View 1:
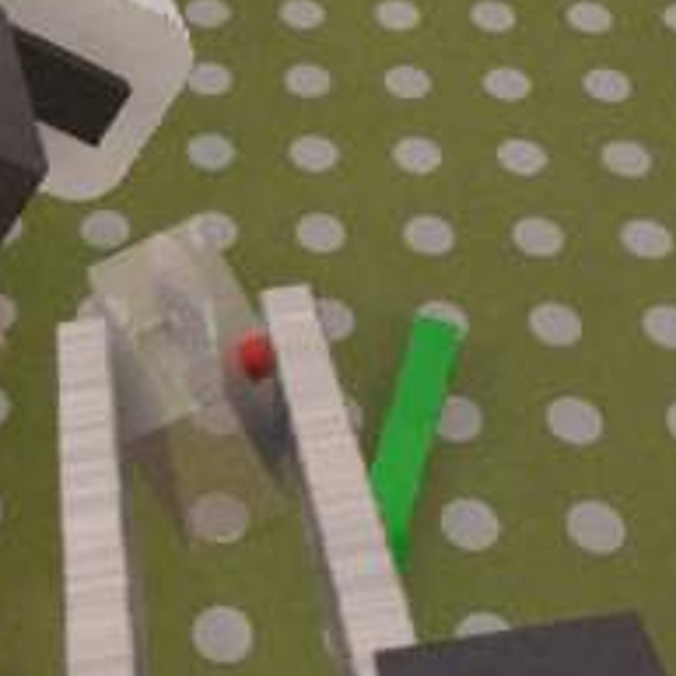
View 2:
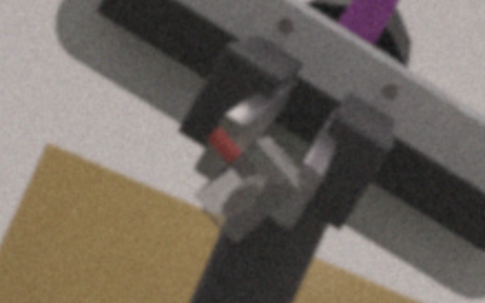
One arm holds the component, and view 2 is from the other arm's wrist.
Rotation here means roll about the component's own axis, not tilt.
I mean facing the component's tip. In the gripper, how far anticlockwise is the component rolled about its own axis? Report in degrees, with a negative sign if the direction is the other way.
-18.3
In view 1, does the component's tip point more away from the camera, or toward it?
away
